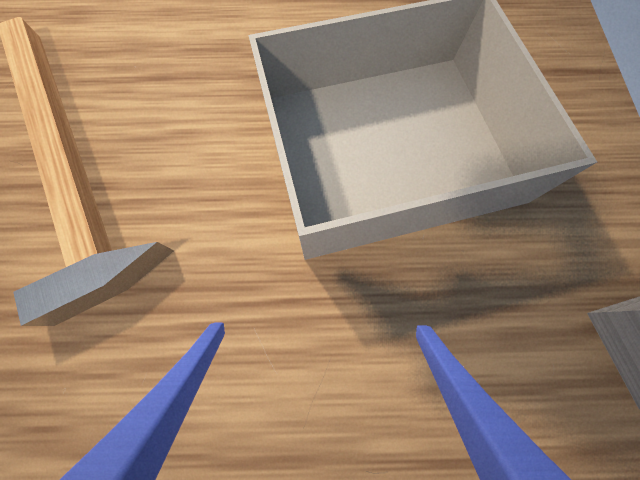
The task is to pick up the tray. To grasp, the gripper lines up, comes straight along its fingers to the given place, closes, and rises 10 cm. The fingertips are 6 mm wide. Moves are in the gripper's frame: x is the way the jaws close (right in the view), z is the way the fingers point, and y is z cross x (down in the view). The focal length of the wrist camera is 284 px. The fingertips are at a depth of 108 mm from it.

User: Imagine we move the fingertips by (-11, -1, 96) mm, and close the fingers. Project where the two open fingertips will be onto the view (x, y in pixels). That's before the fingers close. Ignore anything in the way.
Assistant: (254, 244) and (358, 246)

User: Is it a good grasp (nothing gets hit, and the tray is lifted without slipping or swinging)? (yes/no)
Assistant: no

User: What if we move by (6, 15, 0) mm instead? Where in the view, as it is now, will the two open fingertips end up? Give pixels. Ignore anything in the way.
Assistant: (242, 361) and (426, 364)

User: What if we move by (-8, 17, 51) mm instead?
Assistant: (242, 300) and (371, 302)

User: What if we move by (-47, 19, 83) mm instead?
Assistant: (197, 277) and (304, 279)

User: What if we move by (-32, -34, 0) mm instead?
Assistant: (123, 242) and (335, 244)
